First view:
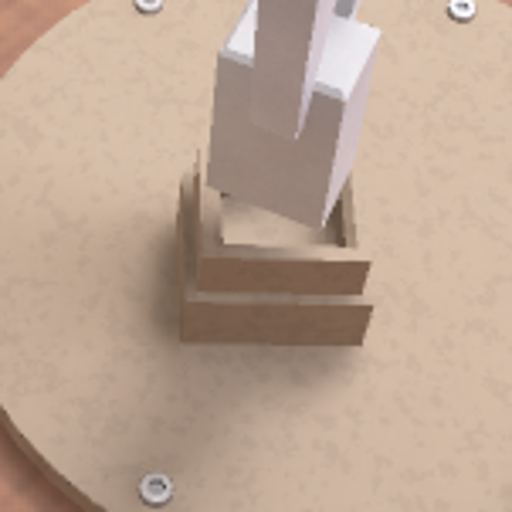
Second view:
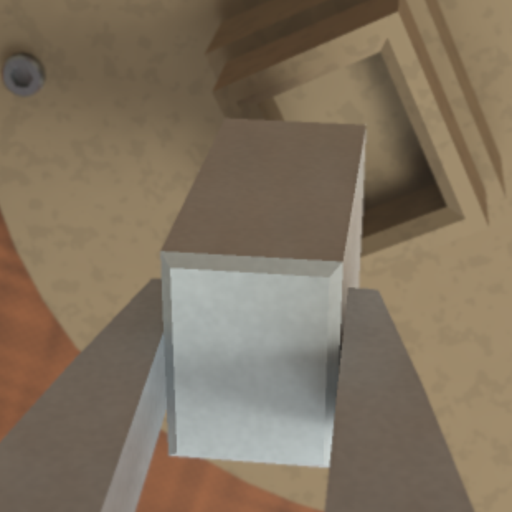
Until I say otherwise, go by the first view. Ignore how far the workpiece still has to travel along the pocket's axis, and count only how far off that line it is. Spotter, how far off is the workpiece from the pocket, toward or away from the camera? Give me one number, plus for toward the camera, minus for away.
+5.4 mm
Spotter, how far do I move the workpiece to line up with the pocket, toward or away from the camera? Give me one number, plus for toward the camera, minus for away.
-5.4 mm
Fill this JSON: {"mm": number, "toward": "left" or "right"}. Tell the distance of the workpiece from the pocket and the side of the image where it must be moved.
{"mm": 1.3, "toward": "right"}
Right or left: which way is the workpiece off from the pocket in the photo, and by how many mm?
Left, 1.3 mm
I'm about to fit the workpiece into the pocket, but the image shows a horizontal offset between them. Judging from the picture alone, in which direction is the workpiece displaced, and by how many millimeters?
Left, 1.3 mm.
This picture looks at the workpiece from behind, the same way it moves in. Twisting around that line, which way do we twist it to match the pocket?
Counterclockwise.
